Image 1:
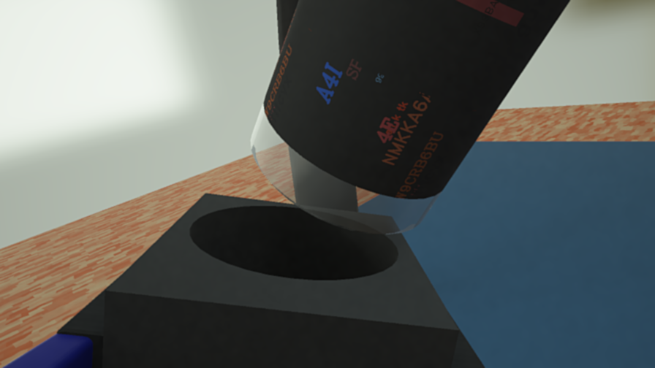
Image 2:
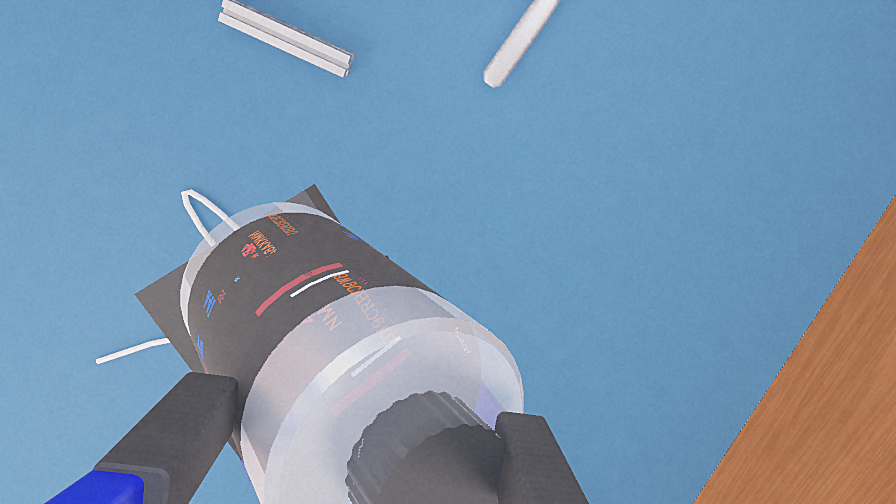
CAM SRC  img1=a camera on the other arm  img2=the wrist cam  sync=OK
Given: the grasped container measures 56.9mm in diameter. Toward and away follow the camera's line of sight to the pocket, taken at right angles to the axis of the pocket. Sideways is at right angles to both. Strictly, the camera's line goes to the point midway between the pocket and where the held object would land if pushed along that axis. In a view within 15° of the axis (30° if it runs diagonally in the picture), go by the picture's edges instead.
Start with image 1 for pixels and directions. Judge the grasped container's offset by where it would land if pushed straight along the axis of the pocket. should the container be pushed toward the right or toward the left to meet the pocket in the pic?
toward the left
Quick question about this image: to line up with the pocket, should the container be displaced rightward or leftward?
It should be displaced leftward.
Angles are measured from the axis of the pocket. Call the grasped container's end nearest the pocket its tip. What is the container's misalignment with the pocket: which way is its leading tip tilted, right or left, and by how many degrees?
Left, 15 degrees
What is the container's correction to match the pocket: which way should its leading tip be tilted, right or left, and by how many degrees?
Right, 15 degrees
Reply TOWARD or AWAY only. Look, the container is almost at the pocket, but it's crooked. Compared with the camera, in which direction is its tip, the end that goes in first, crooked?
AWAY
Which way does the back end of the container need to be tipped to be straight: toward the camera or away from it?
The back end needs to be tipped away from the camera.
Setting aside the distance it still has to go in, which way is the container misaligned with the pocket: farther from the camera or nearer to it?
Farther
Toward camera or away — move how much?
13 mm toward the camera.
